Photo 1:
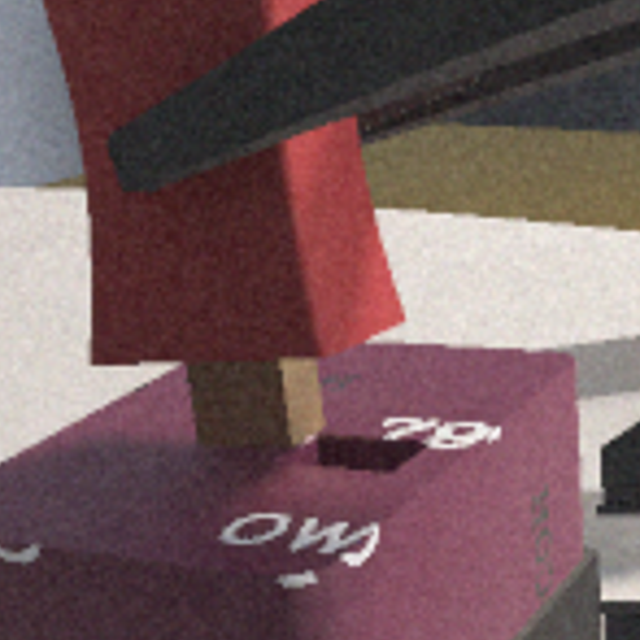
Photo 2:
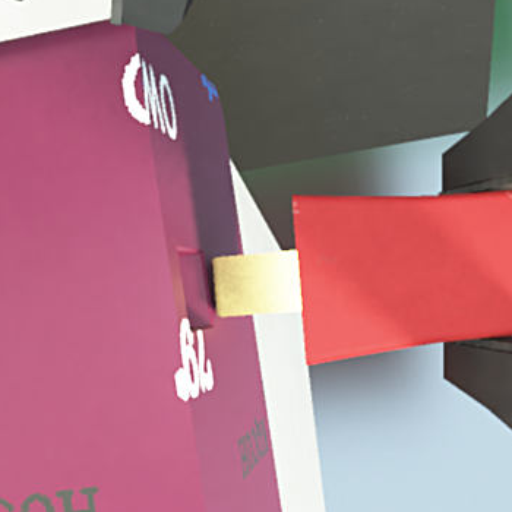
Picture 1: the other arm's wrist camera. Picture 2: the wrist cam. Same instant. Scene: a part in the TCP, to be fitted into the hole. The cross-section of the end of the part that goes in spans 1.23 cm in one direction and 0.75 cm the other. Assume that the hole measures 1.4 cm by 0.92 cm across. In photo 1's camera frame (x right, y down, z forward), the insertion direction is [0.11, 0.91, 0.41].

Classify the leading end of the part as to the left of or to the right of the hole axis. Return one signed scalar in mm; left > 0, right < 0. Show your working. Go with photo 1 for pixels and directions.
Tip at (261, 438), hole at (352, 451)
Gap along the axis ≈ 0.8 mm
Pushed straight in, it lands at (262, 444)
Its miss has a component of 88.4 px left
Scale that way ≈ 9.03 px/mm
Offset = 88.4 / 9.03 = 9.8 mm
So: +9.8

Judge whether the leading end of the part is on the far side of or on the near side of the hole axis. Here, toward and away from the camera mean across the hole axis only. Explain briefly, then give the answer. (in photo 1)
Photo 1: tip at (261, 438), hole at (352, 451)
Photo 2: tip at (220, 287), hole at (196, 289)
Let g be the gap along the axis, d the offset away from photo 1's camera, and s the offset to the right in photo 1
s ≈ -9.8 mm
In photo 1 it looks 2.6 mm out along the axis: 0.94 g + 0.33 d + 0.01 s = 2.6
In photo 2 it looks 0.3 mm across the axis (down is positive): 0.87 d + 0.49 s = 0.3
Solving: g = 0.8 mm, d = 5.9 mm
So: Far side

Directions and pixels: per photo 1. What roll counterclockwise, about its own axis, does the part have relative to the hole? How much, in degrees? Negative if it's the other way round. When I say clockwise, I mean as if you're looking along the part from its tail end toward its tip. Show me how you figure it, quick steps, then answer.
Across its tip, its midline runs from (217, 438) to (306, 438)
Matched to the hole, that would run from (218, 437) to (306, 438)
So it's rolled about 0°
So: 0

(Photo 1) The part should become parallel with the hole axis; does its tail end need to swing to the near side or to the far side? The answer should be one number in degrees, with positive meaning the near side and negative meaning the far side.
+5

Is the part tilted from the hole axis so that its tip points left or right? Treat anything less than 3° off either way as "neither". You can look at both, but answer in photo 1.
neither

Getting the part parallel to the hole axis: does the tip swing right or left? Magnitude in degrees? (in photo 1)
1° left

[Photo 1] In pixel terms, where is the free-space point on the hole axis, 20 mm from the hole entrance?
(333, 273)

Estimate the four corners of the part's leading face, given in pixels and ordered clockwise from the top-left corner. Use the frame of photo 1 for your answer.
(201, 446), (234, 430), (321, 429), (290, 446)

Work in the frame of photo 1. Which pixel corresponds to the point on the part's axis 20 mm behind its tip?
(236, 262)

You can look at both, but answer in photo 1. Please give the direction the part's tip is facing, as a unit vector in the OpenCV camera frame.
[0.14, 0.94, 0.32]

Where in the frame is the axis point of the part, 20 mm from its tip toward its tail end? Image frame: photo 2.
(372, 274)

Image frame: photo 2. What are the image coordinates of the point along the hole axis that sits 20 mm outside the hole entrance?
(361, 263)

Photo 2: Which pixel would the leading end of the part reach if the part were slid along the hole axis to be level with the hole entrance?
(214, 288)

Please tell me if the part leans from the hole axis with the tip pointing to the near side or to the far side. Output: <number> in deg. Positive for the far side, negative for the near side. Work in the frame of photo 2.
-4

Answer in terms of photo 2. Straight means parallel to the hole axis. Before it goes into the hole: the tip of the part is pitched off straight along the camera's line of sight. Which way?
Toward the lens
